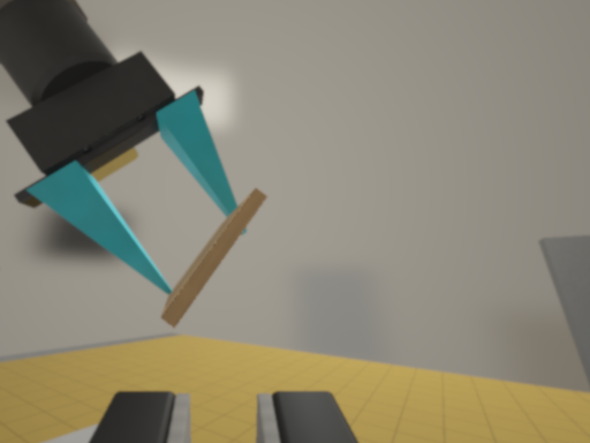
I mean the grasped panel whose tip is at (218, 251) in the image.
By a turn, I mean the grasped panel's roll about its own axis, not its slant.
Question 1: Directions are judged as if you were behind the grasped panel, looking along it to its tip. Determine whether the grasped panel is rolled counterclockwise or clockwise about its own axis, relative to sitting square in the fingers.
clockwise
